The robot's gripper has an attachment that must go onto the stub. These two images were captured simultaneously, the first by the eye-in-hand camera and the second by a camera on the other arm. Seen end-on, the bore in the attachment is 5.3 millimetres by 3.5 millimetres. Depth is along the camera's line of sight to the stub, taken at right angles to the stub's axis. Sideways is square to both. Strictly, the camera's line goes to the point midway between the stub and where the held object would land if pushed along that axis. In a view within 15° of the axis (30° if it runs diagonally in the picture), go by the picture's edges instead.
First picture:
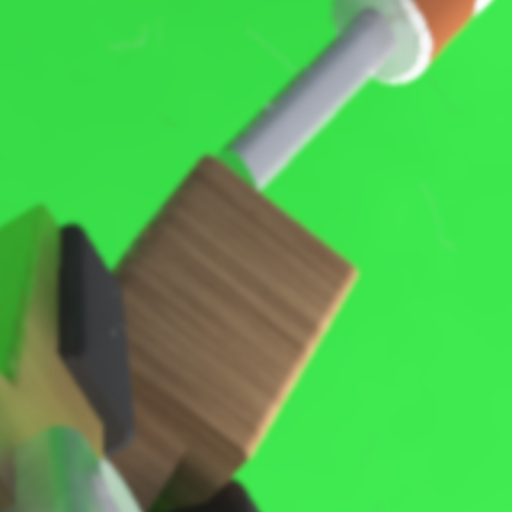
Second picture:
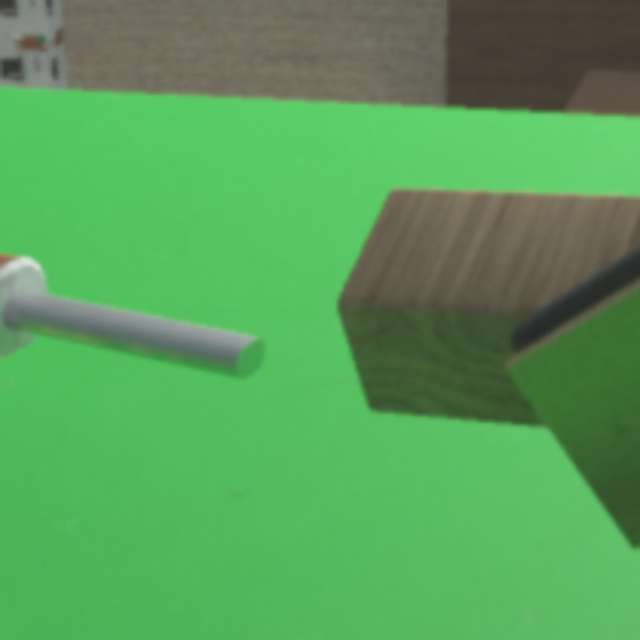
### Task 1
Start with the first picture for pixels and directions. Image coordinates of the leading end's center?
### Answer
[242, 256]
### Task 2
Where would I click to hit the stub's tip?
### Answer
[235, 174]
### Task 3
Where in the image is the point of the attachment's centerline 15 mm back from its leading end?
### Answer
[167, 371]
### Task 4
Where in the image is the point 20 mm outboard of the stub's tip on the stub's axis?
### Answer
[113, 297]
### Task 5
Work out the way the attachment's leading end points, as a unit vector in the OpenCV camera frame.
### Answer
[0.44, -0.66, 0.61]
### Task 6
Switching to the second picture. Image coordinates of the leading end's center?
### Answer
[380, 299]
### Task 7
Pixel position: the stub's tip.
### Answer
[251, 358]
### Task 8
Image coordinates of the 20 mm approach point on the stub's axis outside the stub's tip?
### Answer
[448, 400]
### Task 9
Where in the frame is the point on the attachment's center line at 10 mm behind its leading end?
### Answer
[488, 306]
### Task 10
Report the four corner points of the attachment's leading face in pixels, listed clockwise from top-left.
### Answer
[391, 182], [422, 296], [368, 416], [332, 303]
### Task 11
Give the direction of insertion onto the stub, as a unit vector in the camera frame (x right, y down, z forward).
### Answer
[-0.83, -0.20, 0.52]
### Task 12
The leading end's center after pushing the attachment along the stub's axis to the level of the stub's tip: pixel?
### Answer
[265, 278]
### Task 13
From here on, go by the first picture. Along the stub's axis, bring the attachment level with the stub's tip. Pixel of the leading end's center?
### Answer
[311, 183]
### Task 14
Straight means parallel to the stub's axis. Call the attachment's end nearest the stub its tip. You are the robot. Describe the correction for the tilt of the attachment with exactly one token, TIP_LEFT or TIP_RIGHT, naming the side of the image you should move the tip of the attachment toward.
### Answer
TIP_RIGHT
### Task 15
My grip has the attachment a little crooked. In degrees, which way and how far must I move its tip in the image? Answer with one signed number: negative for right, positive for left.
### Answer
-7°
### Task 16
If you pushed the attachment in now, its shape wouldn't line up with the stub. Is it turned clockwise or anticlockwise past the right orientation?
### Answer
It's turned anticlockwise past it.
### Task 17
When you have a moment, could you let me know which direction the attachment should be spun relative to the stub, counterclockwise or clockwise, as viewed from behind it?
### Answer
Clockwise
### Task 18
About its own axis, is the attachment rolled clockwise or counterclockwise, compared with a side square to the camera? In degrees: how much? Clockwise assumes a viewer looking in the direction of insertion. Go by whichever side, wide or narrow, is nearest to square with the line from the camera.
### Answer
7° clockwise
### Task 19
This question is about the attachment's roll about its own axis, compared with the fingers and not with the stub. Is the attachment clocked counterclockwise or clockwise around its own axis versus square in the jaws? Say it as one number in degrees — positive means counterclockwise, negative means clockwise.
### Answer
23
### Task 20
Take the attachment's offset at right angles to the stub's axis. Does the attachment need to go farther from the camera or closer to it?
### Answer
Farther from the camera, by 5.4 mm.
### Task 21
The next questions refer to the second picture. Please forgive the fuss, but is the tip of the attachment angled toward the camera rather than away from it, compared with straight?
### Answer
Yes
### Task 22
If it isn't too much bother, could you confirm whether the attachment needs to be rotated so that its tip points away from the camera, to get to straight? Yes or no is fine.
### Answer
Yes
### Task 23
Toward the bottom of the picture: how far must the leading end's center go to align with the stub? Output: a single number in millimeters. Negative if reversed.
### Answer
7.5
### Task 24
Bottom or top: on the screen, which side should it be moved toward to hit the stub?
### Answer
bottom
